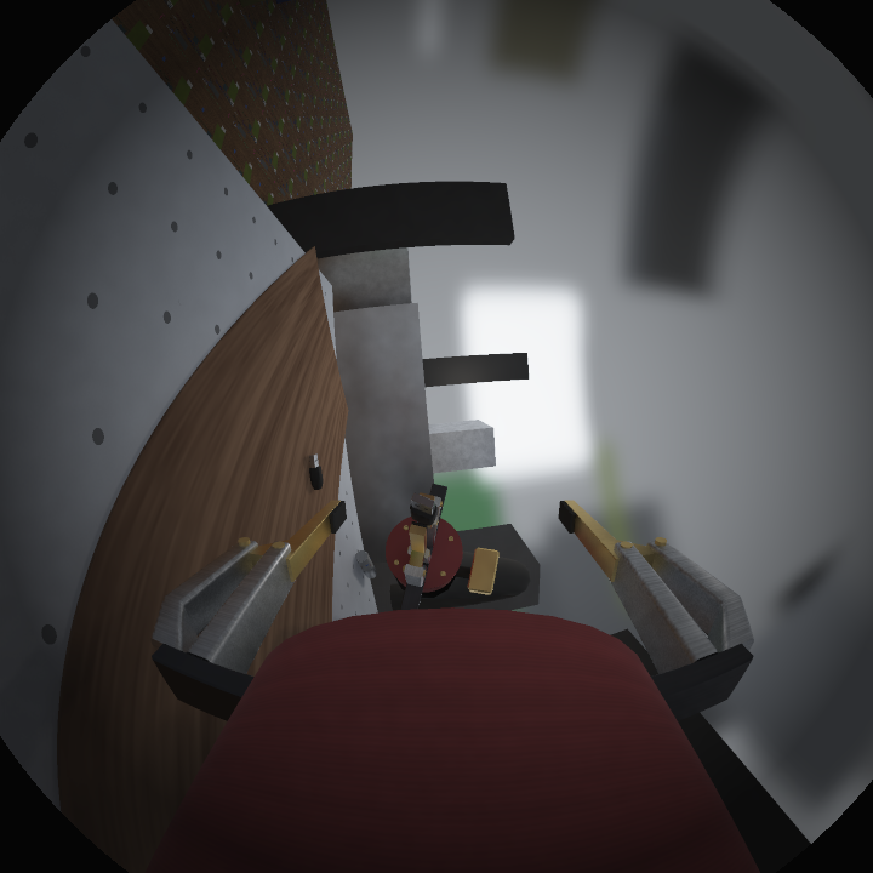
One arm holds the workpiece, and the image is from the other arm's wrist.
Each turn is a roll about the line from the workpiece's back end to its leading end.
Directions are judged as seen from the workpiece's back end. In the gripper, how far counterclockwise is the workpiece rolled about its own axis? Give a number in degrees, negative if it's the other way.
9.9
